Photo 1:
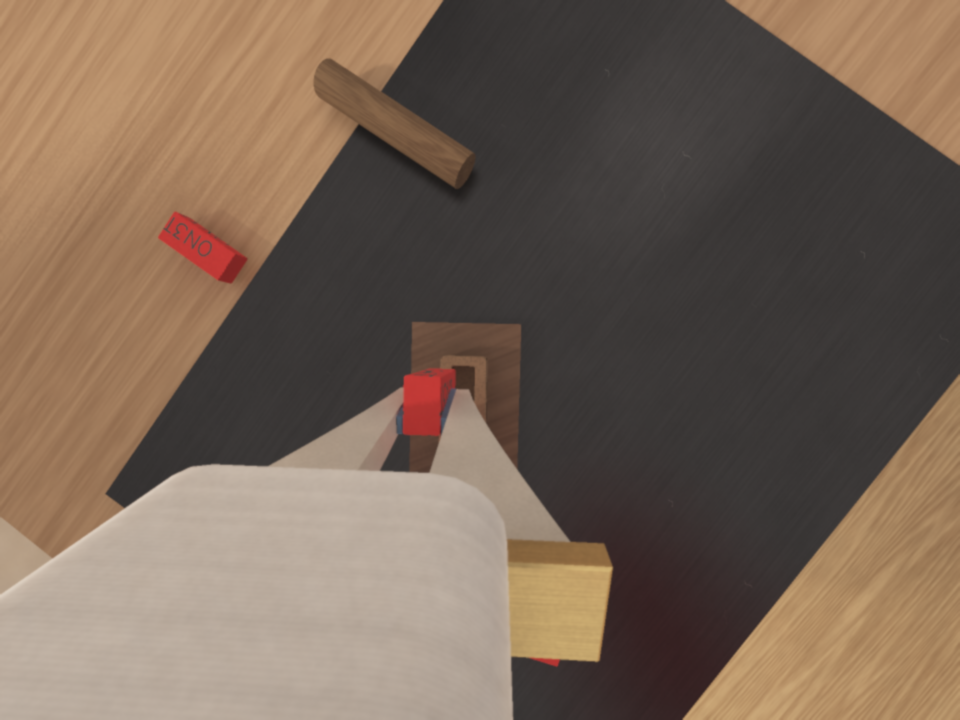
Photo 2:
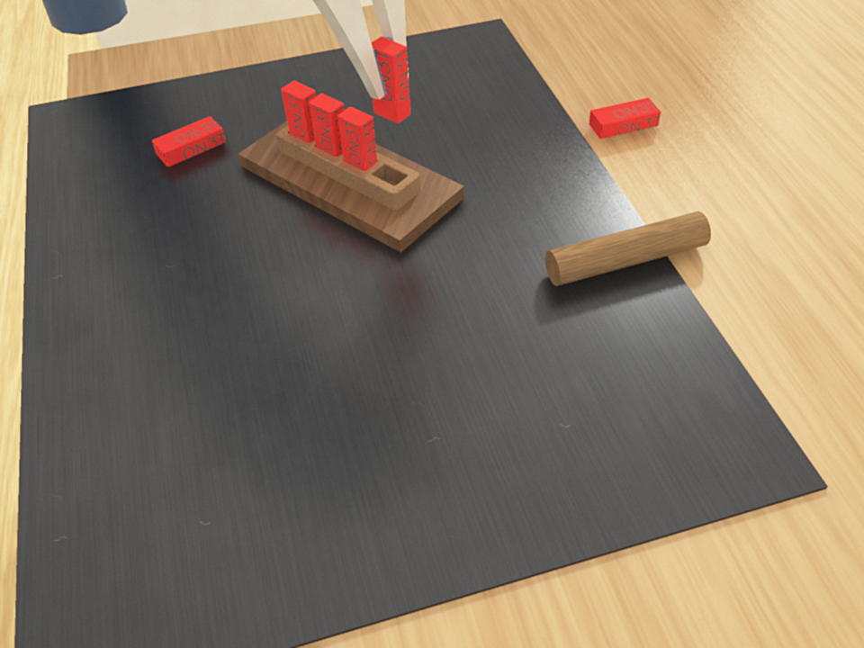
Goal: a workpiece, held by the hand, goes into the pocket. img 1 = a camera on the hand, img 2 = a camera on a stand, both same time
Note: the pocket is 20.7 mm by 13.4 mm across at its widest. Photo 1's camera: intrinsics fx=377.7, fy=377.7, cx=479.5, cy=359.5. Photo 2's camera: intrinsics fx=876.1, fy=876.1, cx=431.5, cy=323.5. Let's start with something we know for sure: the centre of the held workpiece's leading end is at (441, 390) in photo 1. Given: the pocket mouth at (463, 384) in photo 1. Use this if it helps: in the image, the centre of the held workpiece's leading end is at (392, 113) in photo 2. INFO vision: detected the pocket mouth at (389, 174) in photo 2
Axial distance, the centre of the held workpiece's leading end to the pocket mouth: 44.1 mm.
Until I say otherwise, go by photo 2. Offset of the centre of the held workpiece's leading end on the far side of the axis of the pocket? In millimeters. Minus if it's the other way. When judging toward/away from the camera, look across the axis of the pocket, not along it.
+4
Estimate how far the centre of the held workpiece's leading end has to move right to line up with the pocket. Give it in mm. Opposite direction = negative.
-5
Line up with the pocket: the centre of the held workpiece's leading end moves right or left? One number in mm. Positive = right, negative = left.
-5
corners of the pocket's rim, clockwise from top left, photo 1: (451, 365), (475, 366), (474, 402), (451, 401)
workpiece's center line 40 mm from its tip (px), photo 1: (425, 403)
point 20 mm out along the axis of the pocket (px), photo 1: (459, 387)
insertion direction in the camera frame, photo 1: [0.04, -0.03, 1.00]
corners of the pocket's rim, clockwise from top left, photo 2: (370, 173), (384, 163), (408, 175), (394, 185)
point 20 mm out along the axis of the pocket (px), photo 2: (387, 149)
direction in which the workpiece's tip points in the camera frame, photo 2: [0.03, 0.67, 0.74]
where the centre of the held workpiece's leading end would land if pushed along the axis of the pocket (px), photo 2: (396, 170)
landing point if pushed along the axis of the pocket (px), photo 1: (452, 382)
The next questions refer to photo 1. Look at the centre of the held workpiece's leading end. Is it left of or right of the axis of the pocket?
left
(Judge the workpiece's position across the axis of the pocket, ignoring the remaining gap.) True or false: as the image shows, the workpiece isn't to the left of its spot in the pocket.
False
